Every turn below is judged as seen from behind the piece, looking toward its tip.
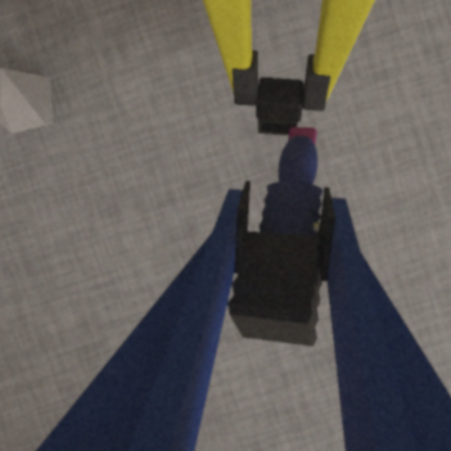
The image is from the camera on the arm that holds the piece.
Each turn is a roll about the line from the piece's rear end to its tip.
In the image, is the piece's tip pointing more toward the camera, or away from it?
away
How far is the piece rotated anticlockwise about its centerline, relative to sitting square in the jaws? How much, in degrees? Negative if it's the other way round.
+9.7
